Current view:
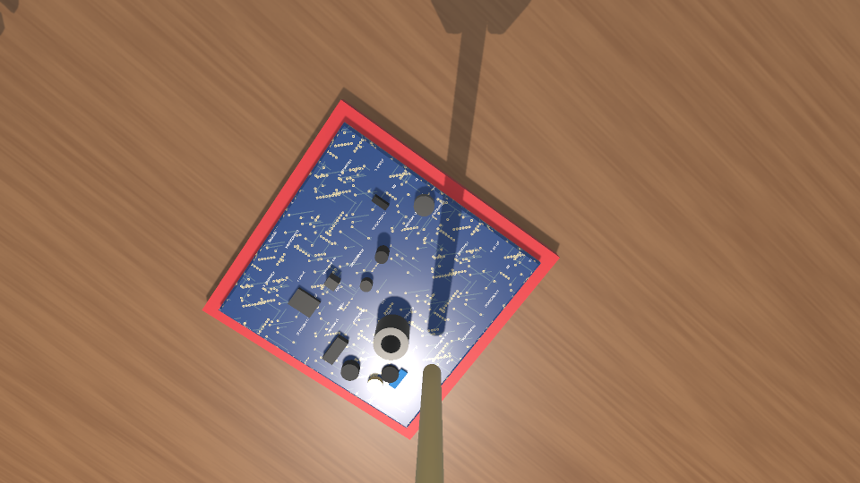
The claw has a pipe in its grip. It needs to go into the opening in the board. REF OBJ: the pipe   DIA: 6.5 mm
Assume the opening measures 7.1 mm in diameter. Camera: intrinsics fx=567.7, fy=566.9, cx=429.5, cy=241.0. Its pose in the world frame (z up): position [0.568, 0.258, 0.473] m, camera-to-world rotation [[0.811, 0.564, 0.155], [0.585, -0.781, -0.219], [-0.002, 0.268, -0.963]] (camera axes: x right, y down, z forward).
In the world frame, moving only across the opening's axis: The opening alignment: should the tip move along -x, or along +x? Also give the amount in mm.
-x, 17 mm

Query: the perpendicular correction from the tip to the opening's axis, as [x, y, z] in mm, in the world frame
[-17.3, -1.3, 0.0]

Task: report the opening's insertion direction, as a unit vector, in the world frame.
[0.00, 0.00, -1.00]

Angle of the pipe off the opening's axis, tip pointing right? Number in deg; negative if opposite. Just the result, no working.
1

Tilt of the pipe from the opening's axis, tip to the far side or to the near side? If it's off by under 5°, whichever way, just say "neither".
far side

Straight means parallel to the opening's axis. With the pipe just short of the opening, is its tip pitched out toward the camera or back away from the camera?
Back away from the camera

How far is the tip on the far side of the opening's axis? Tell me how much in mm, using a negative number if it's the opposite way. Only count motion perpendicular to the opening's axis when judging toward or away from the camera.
8

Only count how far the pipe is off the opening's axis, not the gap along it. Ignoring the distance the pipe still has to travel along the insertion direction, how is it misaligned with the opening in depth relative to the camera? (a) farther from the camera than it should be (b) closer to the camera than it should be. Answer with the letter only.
a

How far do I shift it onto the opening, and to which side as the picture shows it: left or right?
15 mm to the left

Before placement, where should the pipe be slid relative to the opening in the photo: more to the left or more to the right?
It should be slid more to the left.

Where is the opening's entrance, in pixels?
(390, 344)

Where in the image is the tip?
(431, 372)

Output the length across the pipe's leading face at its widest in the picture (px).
18 px

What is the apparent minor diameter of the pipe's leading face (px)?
17 px

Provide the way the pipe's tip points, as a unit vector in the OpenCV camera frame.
[0.01, -0.09, 1.00]

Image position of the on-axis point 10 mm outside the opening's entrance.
(388, 357)

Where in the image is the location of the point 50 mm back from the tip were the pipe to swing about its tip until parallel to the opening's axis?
(432, 463)

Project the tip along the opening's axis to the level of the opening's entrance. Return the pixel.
(431, 367)

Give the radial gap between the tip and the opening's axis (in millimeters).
17 mm
